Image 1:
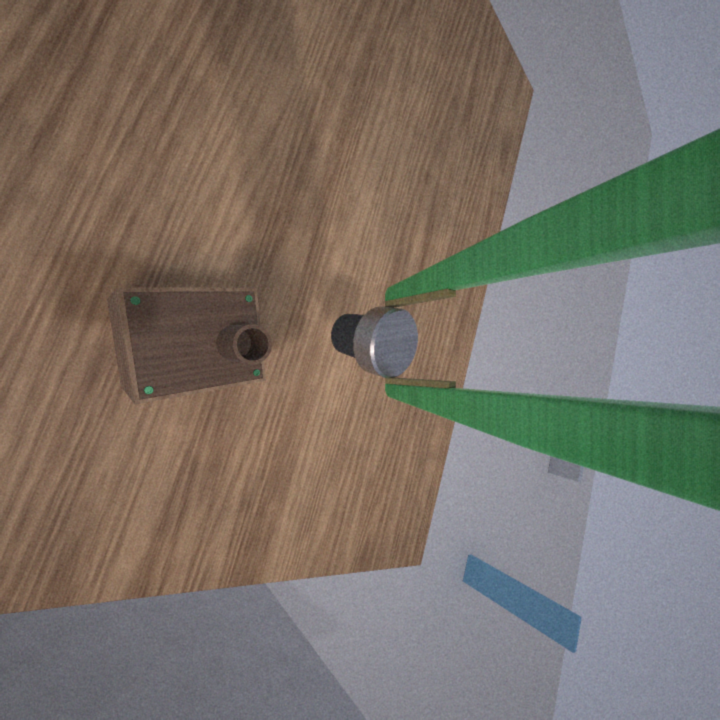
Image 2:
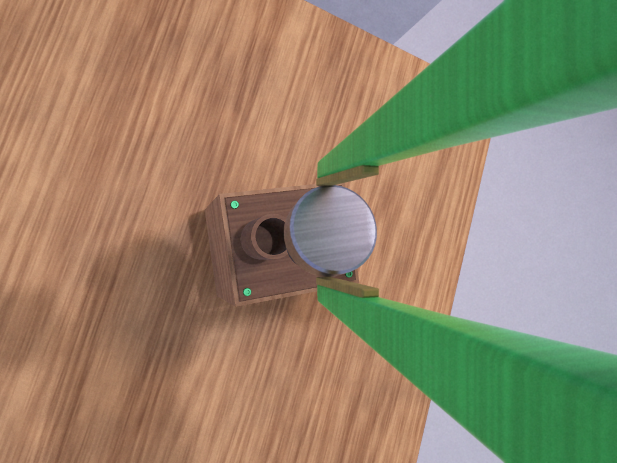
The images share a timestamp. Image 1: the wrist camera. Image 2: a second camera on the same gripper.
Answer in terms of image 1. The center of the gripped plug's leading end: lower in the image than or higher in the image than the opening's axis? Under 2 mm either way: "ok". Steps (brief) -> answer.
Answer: Tip at (346, 333), opening at (253, 344)
Gap along the axis ≈ 90.7 mm
Pushed straight in, it lands at (266, 333)
Its miss has a component of 11.5 px toward the top of the picture
Scale that way ≈ 1.48 px/mm
Offset = 11.5 / 1.48 = 7.8 mm
=> higher
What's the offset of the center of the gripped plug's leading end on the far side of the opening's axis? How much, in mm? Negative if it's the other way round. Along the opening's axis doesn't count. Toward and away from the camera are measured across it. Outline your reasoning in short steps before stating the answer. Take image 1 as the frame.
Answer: Image 1: tip at (346, 333), opening at (253, 344)
Image 2: tip at (310, 244), opening at (273, 236)
Let g be the gap along the axis, d the offset away from image 1's camera, and s the offset downward in image 1
s ≈ -7.8 mm
In image 1 it looks 42.2 mm out along the axis: 0.38 g + 0.93 d + 0.04 s = 42.2
In image 2 it looks 13.1 mm out along the axis: 0.25 g - 0.95 d + 0.18 s = 13.1
Solving: g = 90.8 mm, d = 8.6 mm
=> 8.6
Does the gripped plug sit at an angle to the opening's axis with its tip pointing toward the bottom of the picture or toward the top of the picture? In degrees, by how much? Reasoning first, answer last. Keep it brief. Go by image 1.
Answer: Tip at (346, 333)
30 mm back along its center line: (393, 343)
If it were straight, that would be at (391, 333)
The difference has a component of 9.6 px toward the bottom of the picture
At about 2.43 px/mm, that's 9.6 / 2.43 = 4.0 mm
Its rear end leans asin(4.0 / 30) = 8° that way, so its tip points toward the top of the picture
=> 8° up
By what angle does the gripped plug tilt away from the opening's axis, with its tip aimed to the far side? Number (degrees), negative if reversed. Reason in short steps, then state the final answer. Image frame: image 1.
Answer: If it were straight, the gripped plug would be seen about 37° from end-on
It's seen about 42° from end-on
Its rear end leans 42 - 37 = 5° to the far side, so its tip points to the near side
=> -5
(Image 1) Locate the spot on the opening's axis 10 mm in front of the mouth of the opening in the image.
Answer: (259, 344)
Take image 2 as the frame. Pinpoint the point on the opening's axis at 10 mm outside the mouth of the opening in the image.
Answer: (278, 235)
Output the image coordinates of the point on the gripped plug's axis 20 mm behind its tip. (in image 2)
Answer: (324, 235)
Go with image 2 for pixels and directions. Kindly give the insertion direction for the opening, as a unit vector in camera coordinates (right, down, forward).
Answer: [-0.32, 0.06, 0.94]
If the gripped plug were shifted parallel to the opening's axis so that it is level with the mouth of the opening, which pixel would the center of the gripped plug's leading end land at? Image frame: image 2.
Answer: (259, 250)
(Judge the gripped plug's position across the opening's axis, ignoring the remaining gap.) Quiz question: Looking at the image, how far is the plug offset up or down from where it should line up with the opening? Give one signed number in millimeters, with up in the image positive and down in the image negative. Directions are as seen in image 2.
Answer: -8.0 mm
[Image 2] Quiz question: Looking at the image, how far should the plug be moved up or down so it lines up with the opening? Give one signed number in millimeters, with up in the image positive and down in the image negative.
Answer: +8.0 mm
